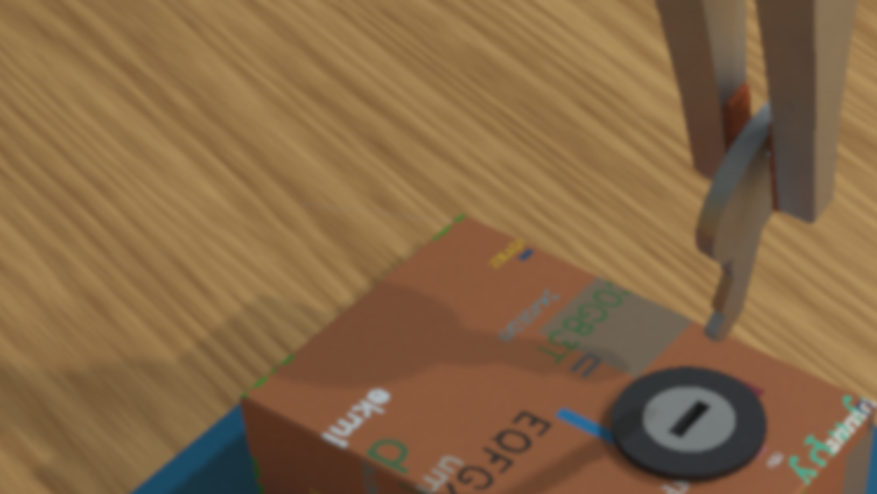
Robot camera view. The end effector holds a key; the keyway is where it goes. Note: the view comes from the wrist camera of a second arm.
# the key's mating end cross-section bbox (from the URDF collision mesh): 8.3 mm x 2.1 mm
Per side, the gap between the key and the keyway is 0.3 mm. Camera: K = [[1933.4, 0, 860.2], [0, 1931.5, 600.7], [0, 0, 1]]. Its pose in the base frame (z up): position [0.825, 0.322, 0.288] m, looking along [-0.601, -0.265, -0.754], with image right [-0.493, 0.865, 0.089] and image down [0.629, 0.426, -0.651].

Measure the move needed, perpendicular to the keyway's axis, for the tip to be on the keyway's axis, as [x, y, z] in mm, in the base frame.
[9.1, 0.5, 0.0]

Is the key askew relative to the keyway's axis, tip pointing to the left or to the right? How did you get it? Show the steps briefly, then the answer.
Tip at [720, 334]
30 mm back along its center line: [749, 210]
If it were straight, that would be at [727, 176]
The difference has a component of 22.8 px to the right
At about 7.04 px/mm, that's 22.8 / 7.04 = 3.2 mm
Its tail end leans asin(3.2 / 30) = 6° that way, so its tip points to the left
So: Left

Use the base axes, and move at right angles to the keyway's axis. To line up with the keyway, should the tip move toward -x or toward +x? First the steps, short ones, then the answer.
Move to the right ≈ -4.3 mm, along [-0.52, 0.86, 0.00]
Move away from the viewer ≈ -8.0 mm, along [-0.86, -0.52, 0.00]
x: -4.3 × -0.52 + -8.0 × -0.86 = 9.1 mm
So: +x

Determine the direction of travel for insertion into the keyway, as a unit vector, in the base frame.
[0.00, 0.00, -1.00]

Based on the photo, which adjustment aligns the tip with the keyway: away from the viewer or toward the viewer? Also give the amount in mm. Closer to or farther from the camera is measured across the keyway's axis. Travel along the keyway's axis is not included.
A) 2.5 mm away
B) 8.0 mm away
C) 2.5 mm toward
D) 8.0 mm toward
D

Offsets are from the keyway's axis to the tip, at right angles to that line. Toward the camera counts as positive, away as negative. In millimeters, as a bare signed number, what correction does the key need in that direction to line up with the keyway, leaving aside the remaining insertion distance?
8.0

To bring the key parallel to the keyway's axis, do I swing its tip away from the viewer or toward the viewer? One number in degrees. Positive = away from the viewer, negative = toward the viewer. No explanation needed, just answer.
-12

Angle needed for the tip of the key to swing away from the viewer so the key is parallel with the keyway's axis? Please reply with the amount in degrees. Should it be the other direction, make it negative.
-12

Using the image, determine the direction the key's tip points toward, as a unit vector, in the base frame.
[-0.13, -0.20, -0.97]
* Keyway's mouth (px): [689, 419]
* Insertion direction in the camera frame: [-0.09, 0.65, 0.75]
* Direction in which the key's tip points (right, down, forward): [-0.20, 0.47, 0.86]
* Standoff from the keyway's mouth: 10.8 mm
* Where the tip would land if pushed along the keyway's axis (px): [717, 385]
